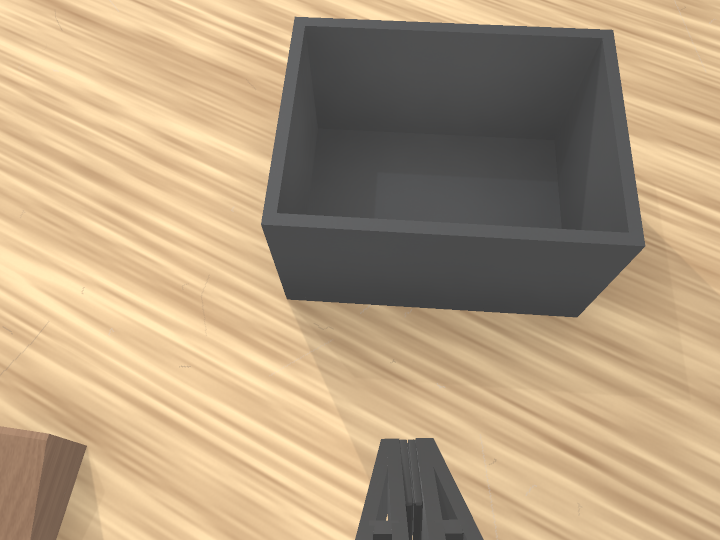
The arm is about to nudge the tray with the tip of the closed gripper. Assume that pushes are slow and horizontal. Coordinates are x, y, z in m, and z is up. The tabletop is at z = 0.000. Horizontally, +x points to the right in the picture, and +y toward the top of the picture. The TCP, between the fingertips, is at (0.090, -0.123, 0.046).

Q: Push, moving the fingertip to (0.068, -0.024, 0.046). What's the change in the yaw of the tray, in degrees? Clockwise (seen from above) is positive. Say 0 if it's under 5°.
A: 31

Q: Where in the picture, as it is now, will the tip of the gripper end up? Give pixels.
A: (329, 141)

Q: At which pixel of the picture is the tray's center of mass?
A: (439, 181)
